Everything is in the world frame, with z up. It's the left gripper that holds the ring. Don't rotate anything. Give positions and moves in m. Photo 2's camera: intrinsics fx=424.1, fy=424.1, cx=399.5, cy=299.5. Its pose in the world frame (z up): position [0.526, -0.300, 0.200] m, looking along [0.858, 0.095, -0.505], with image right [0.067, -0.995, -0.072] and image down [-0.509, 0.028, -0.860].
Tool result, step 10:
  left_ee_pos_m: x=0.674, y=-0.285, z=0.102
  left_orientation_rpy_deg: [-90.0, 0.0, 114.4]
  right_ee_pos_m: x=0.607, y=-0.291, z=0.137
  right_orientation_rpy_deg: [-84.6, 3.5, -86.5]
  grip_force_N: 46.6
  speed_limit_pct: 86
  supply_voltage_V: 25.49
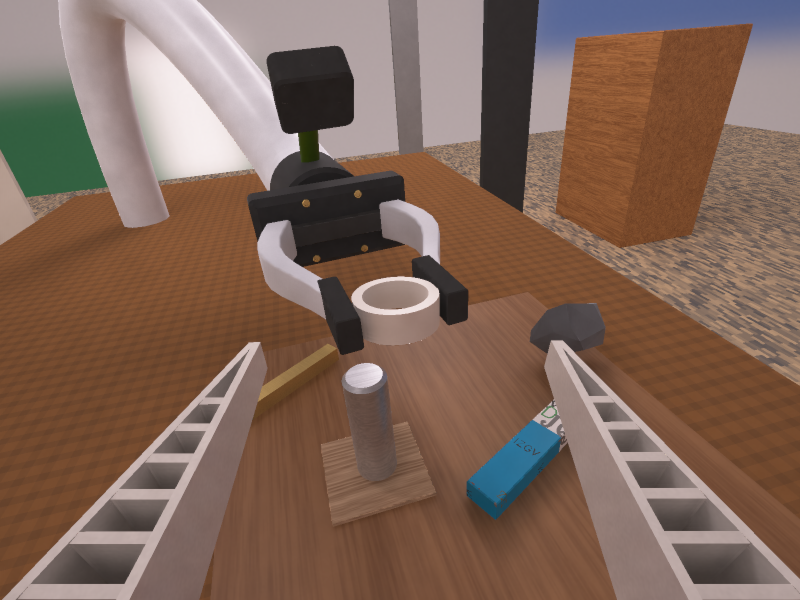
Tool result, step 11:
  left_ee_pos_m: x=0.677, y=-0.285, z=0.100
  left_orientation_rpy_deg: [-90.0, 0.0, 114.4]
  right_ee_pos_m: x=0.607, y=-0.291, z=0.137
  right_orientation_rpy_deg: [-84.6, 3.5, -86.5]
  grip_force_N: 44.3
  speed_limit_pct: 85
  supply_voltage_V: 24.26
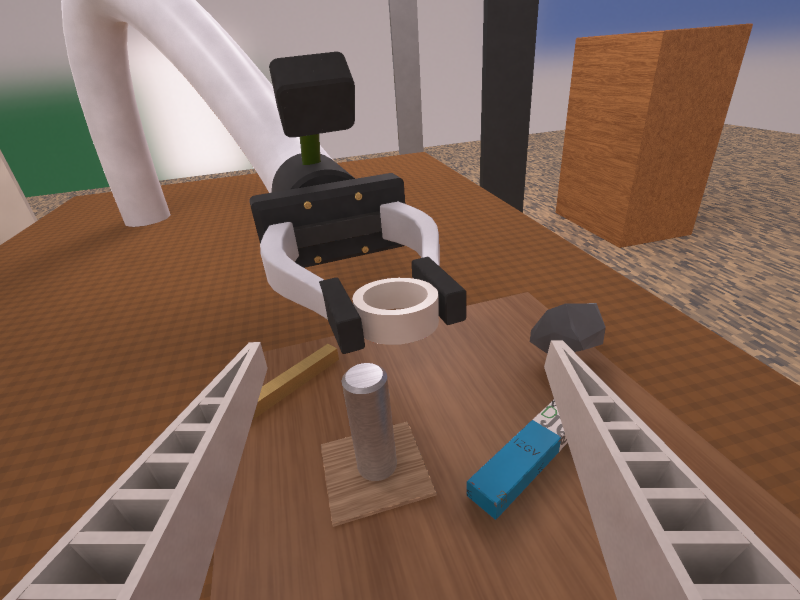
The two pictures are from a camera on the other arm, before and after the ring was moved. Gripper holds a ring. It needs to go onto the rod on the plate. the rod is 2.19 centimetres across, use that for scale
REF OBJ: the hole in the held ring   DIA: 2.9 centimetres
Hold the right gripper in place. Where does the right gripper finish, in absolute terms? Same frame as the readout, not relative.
x=0.607, y=-0.291, z=0.137
